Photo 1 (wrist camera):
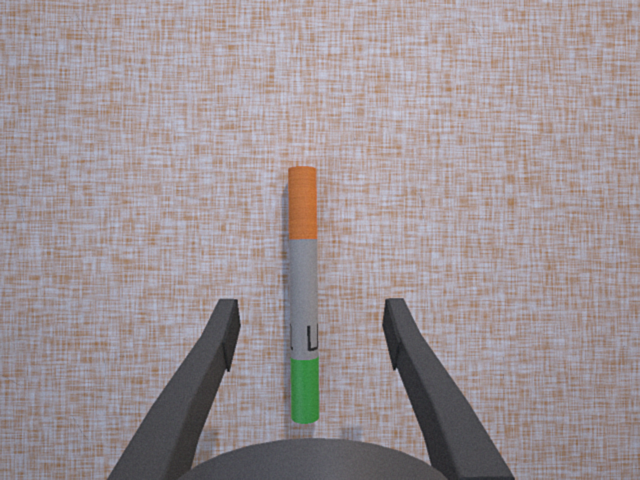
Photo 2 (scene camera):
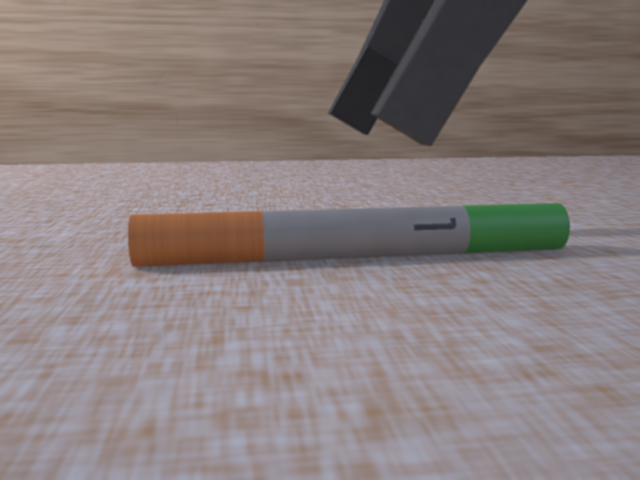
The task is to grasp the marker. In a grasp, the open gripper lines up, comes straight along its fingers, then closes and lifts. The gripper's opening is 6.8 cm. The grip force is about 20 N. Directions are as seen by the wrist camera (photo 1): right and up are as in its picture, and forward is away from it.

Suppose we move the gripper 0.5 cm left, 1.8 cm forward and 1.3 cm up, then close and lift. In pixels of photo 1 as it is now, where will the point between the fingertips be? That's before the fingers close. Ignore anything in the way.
(302, 280)

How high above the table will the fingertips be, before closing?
2.4 cm

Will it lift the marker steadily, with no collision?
No.
